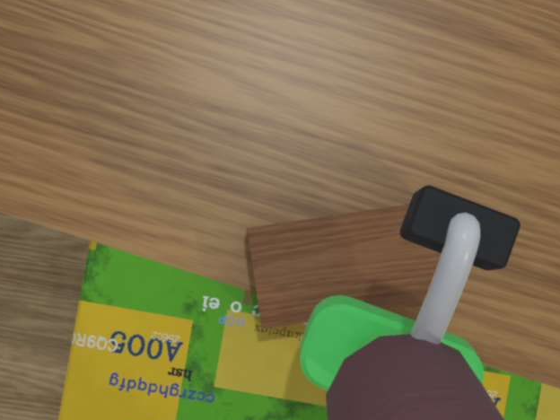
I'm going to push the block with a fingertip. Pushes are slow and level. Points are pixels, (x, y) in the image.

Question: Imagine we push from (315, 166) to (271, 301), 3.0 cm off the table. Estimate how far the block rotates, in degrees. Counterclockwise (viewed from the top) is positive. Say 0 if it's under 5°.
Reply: 39

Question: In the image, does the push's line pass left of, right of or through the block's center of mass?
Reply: Left of it

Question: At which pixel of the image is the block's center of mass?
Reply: (343, 264)
